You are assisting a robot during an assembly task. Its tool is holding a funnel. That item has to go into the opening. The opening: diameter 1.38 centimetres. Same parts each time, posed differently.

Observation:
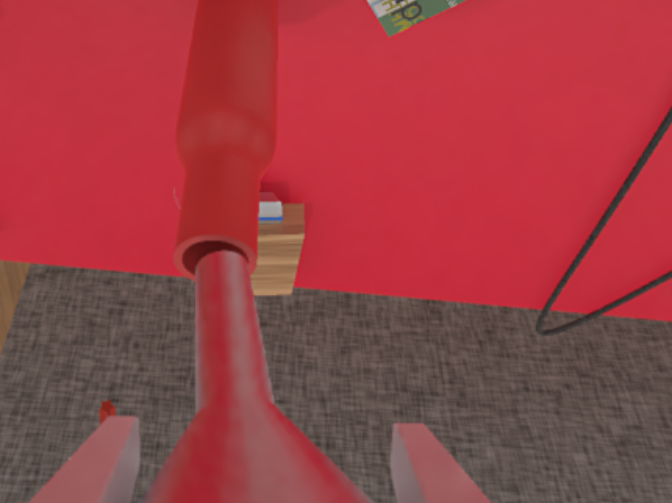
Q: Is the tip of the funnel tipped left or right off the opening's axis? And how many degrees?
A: left, 7°
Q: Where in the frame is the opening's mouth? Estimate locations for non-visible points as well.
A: [215, 261]
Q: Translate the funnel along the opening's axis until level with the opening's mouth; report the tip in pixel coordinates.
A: [224, 244]
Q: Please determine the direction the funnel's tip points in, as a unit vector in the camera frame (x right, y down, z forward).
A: [-0.12, -0.62, 0.78]
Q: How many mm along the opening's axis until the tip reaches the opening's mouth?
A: 6.0 mm

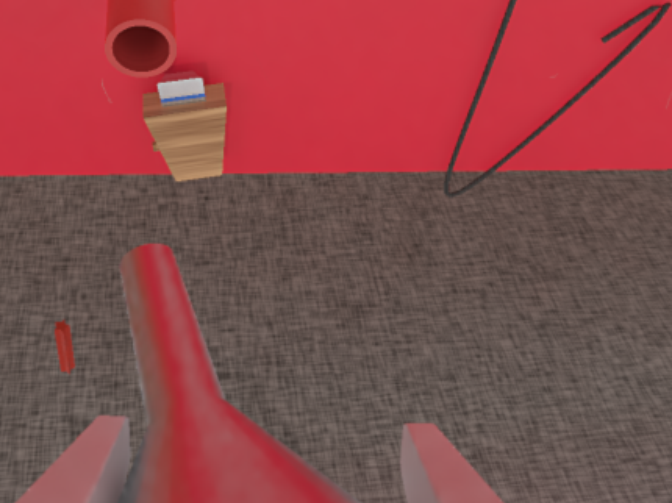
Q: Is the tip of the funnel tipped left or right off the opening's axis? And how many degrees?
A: left, 11°
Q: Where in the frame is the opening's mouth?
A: [141, 49]
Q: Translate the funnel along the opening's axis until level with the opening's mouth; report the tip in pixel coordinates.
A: [145, 64]
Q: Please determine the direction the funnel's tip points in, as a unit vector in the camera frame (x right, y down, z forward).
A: [-0.32, -0.68, 0.66]
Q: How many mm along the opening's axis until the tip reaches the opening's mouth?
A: 59.1 mm

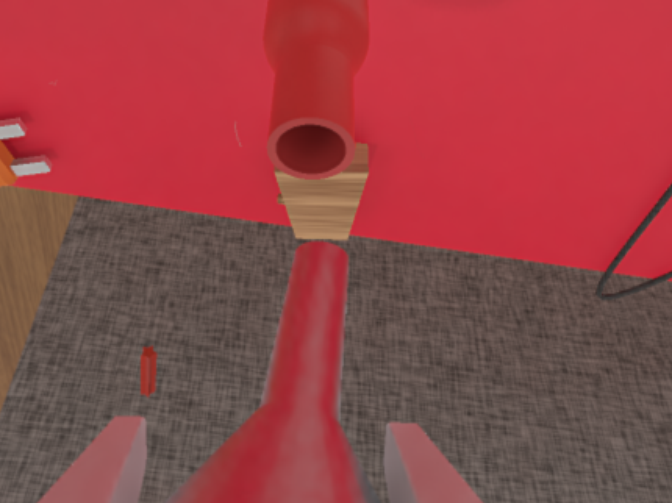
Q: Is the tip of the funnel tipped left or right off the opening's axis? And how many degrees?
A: right, 5°
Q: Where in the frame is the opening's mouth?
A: [310, 150]
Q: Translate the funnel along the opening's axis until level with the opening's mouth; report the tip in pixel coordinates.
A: [323, 185]
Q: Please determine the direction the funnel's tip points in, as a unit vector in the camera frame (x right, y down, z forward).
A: [0.18, -0.71, 0.68]
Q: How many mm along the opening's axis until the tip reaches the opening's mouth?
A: 18.1 mm

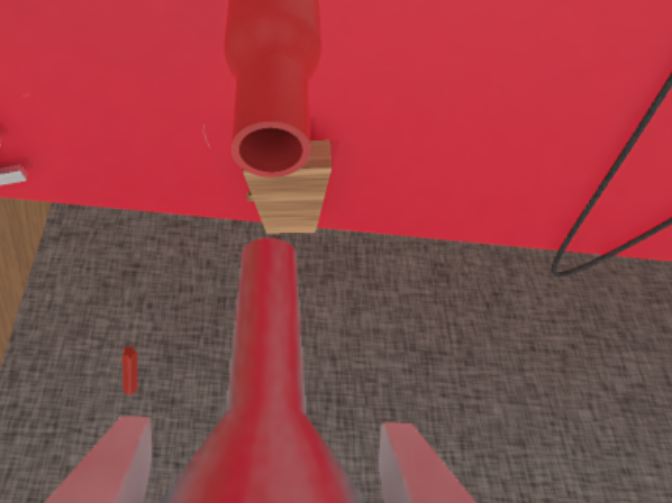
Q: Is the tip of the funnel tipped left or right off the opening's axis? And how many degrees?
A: 0°
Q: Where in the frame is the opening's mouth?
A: [270, 150]
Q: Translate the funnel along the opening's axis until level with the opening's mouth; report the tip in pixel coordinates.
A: [270, 150]
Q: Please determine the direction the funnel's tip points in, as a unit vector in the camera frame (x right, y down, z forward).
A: [0.02, -0.73, 0.69]
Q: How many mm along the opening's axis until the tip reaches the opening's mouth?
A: 27.2 mm

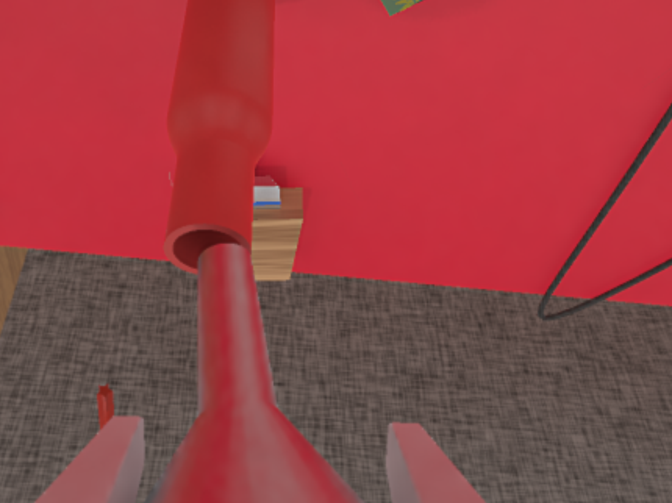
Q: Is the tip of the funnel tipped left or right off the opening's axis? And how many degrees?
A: left, 7°
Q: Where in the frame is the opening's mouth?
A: [207, 250]
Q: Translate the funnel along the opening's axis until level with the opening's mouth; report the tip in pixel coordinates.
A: [225, 244]
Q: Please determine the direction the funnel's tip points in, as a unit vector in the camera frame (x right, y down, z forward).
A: [-0.11, -0.68, 0.73]
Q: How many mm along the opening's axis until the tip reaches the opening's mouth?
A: 3.7 mm

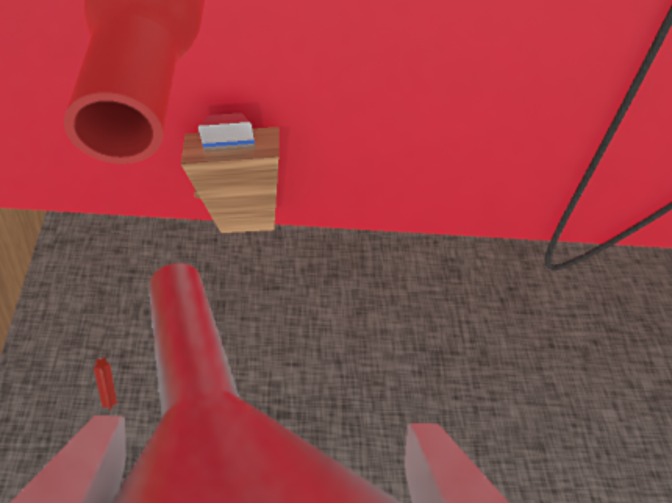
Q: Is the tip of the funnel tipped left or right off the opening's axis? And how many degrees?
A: left, 12°
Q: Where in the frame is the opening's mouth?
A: [113, 130]
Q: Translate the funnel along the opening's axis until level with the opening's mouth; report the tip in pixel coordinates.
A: [181, 233]
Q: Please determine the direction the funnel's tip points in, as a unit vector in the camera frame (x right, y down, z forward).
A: [-0.25, -0.52, 0.82]
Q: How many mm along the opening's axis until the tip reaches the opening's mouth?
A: 12.1 mm

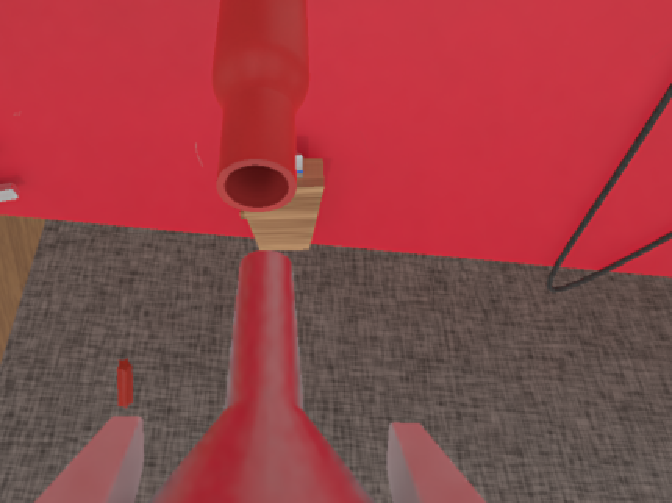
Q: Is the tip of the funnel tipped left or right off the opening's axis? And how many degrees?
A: 0°
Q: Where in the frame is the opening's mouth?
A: [256, 187]
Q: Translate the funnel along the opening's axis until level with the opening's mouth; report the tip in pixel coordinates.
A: [267, 187]
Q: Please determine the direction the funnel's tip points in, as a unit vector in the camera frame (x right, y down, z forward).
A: [0.01, -0.63, 0.78]
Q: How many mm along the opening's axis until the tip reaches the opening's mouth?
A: 20.6 mm

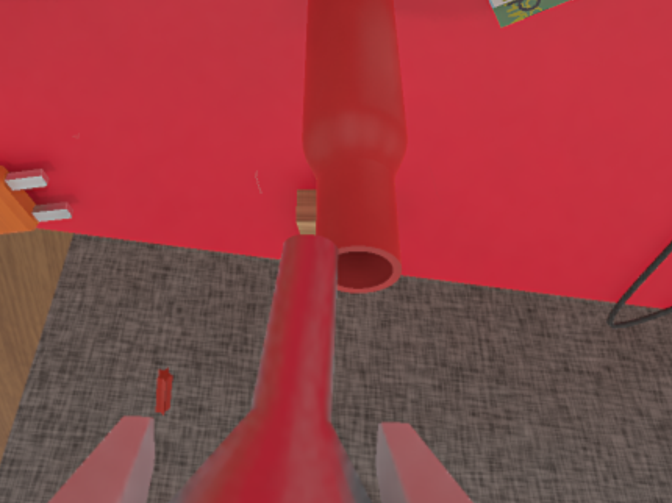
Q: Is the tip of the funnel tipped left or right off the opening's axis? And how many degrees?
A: right, 5°
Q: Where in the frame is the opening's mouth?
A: [358, 270]
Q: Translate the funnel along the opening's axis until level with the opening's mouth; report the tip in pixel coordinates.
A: [311, 233]
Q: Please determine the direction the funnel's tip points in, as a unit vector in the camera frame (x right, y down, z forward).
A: [0.15, -0.77, 0.62]
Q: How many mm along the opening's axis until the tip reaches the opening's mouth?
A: 3.6 mm
